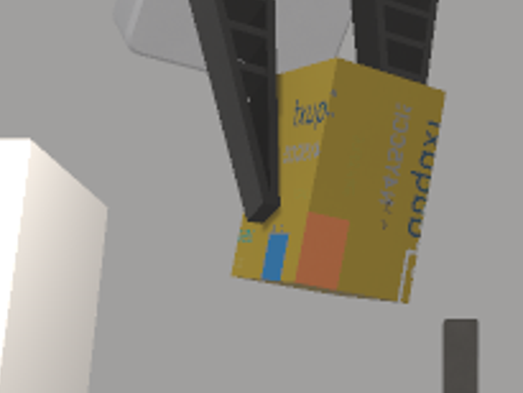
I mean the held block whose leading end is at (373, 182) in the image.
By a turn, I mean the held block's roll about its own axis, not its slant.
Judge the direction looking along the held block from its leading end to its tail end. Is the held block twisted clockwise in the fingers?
Yes
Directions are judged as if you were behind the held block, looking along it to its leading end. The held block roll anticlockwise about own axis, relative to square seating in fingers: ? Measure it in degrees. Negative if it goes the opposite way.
2
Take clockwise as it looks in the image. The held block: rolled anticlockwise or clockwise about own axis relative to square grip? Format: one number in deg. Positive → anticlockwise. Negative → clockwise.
-2
